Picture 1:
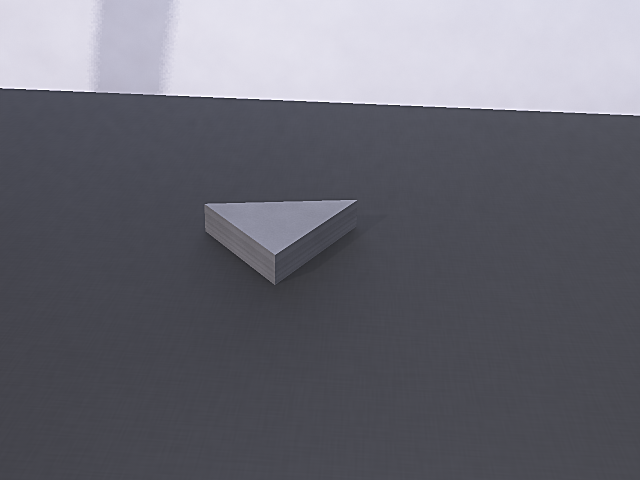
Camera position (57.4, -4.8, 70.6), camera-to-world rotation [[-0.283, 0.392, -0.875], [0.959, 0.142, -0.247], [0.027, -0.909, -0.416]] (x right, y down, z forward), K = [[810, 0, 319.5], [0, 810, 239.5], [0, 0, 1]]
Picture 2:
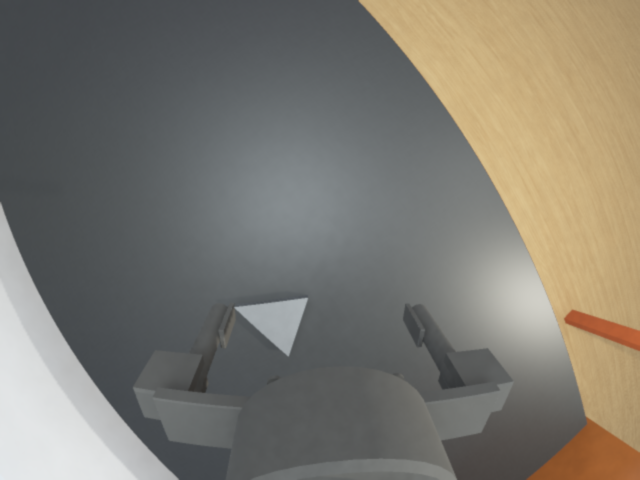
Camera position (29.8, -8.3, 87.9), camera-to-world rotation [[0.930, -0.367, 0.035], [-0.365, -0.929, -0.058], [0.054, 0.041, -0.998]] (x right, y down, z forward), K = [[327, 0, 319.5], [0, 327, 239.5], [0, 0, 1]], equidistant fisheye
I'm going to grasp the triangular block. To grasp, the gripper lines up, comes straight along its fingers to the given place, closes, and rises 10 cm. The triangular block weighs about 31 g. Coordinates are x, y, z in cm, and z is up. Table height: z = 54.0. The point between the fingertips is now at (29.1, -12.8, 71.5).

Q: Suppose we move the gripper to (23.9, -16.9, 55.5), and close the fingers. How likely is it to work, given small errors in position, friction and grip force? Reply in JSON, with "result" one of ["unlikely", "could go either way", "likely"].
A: {"result": "unlikely"}

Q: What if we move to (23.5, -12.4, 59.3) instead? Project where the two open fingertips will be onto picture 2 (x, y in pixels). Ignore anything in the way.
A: (205, 294) and (303, 297)

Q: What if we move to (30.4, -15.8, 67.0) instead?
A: (285, 329) and (415, 327)

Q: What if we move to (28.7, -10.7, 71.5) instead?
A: (213, 277) and (384, 280)

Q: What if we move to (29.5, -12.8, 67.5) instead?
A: (253, 293) and (391, 293)

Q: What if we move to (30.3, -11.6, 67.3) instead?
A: (258, 271) and (395, 273)

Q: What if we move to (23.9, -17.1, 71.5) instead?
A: (189, 404) and (342, 410)

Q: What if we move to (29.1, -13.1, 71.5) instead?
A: (238, 317) and (405, 317)

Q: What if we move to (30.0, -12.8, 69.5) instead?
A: (256, 296) and (407, 297)
